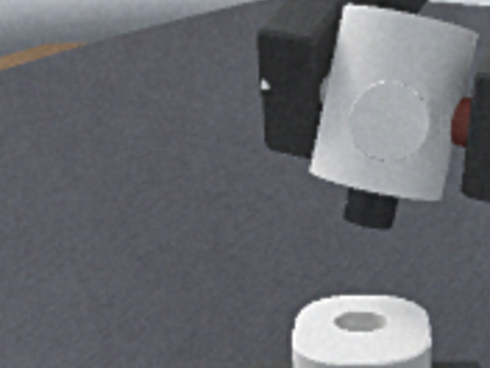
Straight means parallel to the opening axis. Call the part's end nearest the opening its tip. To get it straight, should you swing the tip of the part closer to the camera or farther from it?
farther

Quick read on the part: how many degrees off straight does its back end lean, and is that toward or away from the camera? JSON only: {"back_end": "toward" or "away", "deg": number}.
{"back_end": "away", "deg": 7}

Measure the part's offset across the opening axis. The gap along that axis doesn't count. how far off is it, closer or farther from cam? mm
farther, 4 mm

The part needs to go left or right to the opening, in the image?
Left

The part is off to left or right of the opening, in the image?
Right

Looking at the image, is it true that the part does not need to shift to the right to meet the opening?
Yes

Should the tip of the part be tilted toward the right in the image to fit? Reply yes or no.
yes

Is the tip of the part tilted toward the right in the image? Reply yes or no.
no
